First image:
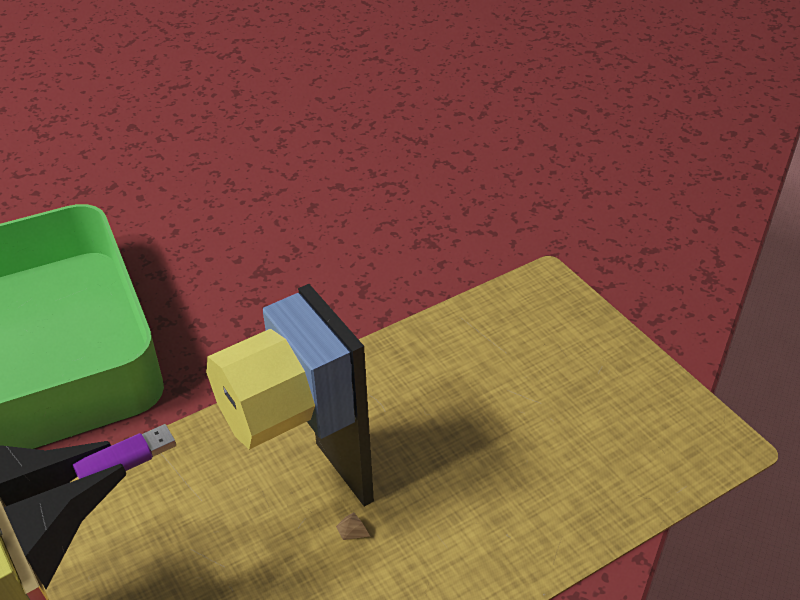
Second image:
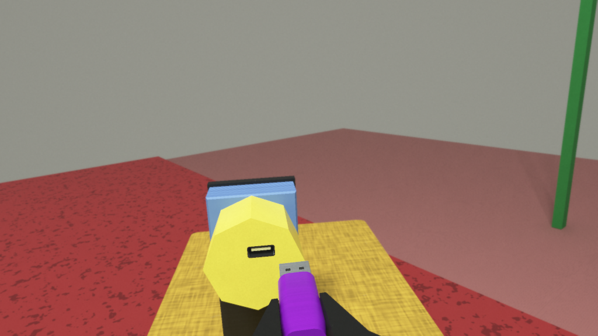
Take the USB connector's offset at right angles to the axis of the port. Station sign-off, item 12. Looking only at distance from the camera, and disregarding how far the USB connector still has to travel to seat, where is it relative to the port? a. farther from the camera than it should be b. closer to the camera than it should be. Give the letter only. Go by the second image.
b
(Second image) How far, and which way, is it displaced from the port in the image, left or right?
14 mm right
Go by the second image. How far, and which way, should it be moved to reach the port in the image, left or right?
14 mm left
